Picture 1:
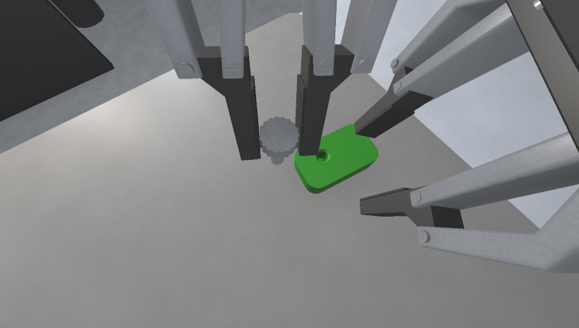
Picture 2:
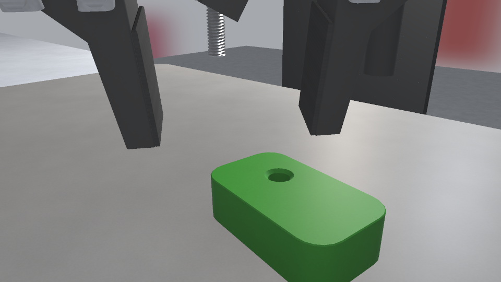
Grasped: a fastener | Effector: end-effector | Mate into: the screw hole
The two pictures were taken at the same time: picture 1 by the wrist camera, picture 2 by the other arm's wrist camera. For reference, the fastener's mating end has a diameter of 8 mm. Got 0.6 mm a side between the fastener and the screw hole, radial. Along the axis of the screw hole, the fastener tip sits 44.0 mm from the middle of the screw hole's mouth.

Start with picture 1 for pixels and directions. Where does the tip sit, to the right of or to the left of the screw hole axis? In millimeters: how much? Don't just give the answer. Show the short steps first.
Tip at (277, 159), screw hole at (322, 155)
Gap along the axis ≈ 44.0 mm
Pushed straight in, it lands at (281, 179)
Its miss has a component of 38.4 px to the left
Scale that way ≈ 1.23 px/mm
Offset = 38.4 / 1.23 = 31.2 mm
=> Left, 31.2 mm

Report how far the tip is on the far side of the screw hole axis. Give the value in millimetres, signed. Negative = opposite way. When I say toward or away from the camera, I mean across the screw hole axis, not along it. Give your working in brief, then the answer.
Picture 1: tip at (277, 159), screw hole at (322, 155)
Picture 2: tip at (216, 55), screw hole at (279, 174)
Let g be the gap along the axis, d the offset away from picture 1's camera, and s the offset to the right in picture 1
s ≈ -31.1 mm
In picture 1 it looks -10.8 mm out along the axis: 0.41 g + 0.89 d + 0.2 s = -10.8
In picture 2 it looks 51.9 mm out along the axis: 0.89 g + 0.05 d - 0.46 s = 51.9
Solving: g = 43.7 mm, d = -25.3 mm
=> -25.3
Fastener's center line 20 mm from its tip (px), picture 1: (278, 144)
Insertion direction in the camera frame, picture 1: [0.02, 0.38, 0.93]
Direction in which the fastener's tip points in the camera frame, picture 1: [-0.07, 0.38, 0.92]
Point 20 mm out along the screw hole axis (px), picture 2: (280, 129)
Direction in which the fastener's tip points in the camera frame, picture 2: [-0.01, 0.89, 0.45]
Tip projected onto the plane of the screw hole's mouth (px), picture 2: (221, 146)

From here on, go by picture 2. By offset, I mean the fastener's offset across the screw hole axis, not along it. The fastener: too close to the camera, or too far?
Too far

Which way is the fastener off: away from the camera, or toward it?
away
